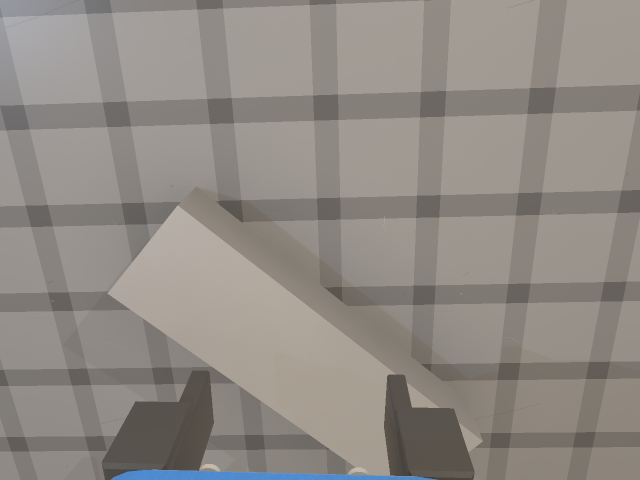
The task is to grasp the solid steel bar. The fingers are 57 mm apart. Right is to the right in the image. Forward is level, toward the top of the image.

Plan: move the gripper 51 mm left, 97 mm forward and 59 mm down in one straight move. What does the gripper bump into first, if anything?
The solid steel bar
